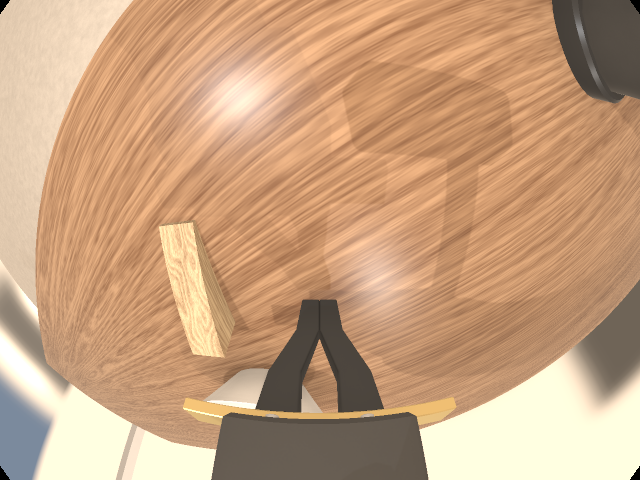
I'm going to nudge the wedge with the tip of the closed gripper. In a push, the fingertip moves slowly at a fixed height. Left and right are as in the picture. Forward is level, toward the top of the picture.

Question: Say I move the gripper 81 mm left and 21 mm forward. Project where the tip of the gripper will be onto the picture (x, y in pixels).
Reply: [184, 275]

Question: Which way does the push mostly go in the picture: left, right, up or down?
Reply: left

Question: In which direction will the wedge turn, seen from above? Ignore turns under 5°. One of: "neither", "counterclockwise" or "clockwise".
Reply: counterclockwise
